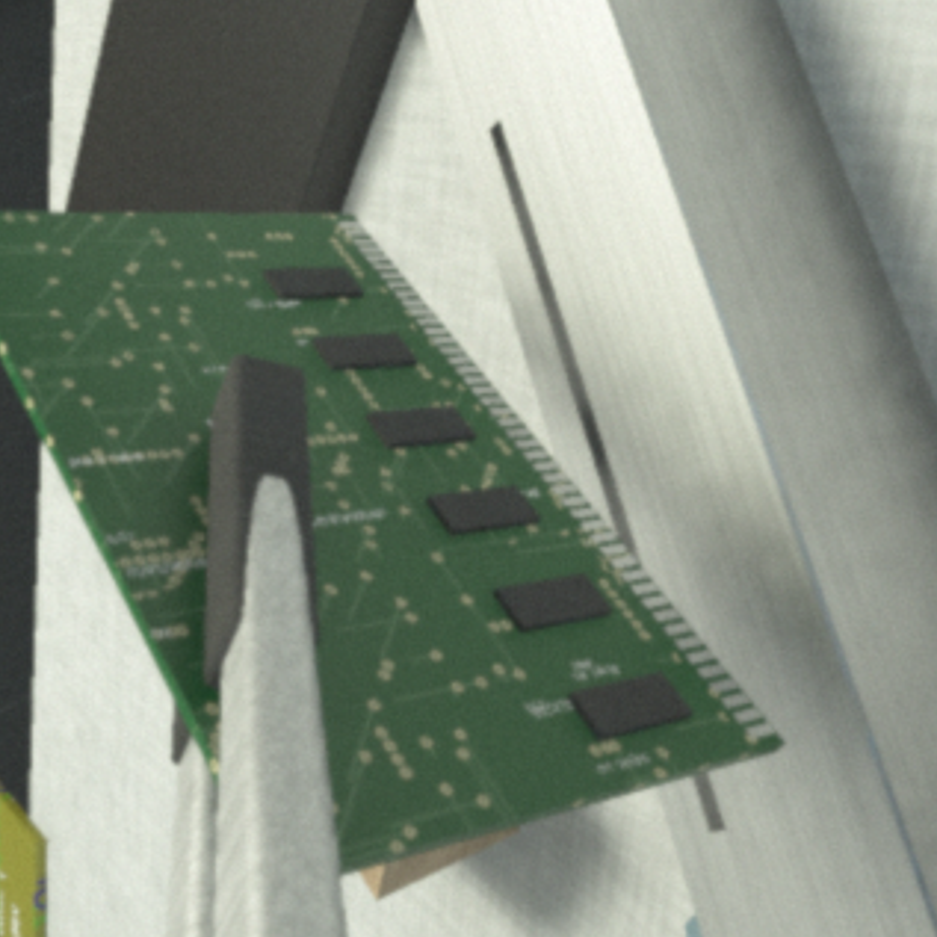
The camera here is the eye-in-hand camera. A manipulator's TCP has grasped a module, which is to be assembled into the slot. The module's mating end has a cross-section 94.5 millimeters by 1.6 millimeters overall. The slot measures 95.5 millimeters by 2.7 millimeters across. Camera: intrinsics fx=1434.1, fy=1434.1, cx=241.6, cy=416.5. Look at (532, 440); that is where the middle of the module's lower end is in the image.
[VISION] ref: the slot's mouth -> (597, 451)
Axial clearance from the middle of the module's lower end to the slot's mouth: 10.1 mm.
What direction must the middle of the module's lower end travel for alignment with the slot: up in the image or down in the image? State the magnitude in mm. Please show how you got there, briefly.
Leading end at (532, 440), slot at (597, 451)
Gap along the axis ≈ 10.1 mm
Pushed straight in, it lands at (594, 434)
Its miss has a component of 16.5 px up in the image
Scale that way ≈ 7.85 px/mm
Offset = 16.5 / 7.85 = 2.1 mm
Answer: Down, 2.1 mm
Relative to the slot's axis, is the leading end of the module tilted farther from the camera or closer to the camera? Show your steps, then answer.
Leading end at (532, 440)
50 mm back along its center line: (181, 475)
If it were straight, that would be at (171, 472)
The difference has a component of 9.2 px closer to the camera
At about 4.11 px/mm, that's 9.2 / 4.11 = 2.2 mm
Its rear end leans asin(2.2 / 50) = 3° that way, so its leading end points farther from the camera
Answer: Farther
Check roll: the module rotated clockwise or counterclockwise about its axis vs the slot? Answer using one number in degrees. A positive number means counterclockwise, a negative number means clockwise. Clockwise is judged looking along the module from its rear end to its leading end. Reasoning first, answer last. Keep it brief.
Across its leading end, its midline runs from (360, 229) to (767, 728)
Matched to the slot, that would run from (431, 125) to (649, 802)
So it's rolled about 27° counterclockwise
Answer: 27
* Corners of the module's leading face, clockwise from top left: (362, 224), (771, 723), (763, 733), (358, 233)
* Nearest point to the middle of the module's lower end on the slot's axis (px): (536, 457)
